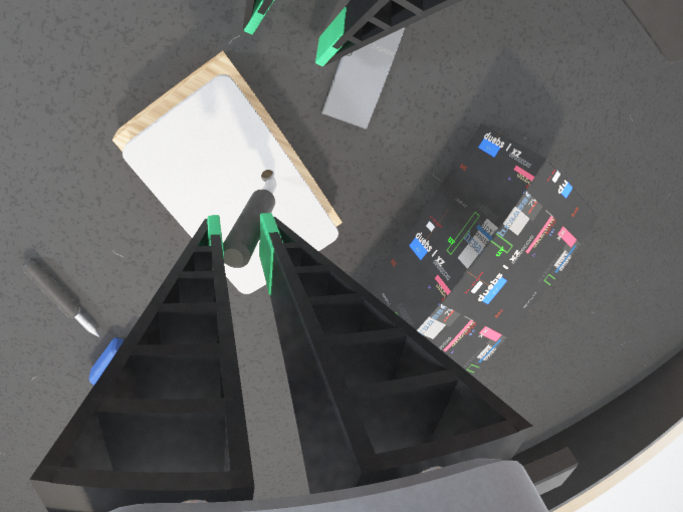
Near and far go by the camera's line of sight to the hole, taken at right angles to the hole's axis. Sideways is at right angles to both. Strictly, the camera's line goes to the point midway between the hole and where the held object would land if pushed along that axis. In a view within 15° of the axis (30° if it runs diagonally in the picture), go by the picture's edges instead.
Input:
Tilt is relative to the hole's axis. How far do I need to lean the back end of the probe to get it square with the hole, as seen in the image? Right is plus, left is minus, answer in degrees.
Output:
18.9°
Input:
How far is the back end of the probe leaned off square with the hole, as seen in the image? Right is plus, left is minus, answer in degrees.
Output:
-18.9°
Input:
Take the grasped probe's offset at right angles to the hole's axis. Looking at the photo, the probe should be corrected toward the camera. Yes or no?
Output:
Yes
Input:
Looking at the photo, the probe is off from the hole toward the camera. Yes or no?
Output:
No
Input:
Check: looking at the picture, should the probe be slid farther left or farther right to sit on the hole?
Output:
Farther left
